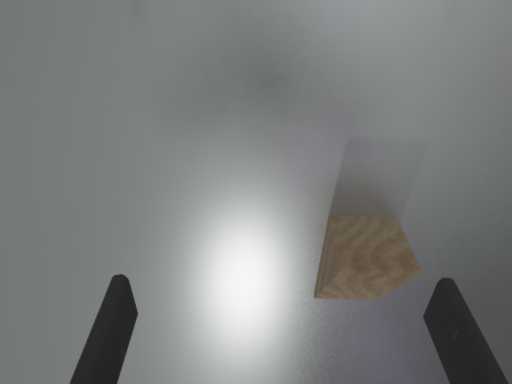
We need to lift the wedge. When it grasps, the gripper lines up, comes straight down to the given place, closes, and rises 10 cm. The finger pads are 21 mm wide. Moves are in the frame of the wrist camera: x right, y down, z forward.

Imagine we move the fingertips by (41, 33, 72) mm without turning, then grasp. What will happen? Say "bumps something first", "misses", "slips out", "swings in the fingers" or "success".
misses

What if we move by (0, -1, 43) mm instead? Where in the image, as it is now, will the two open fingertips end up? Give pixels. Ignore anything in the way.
(166, 265) and (383, 267)
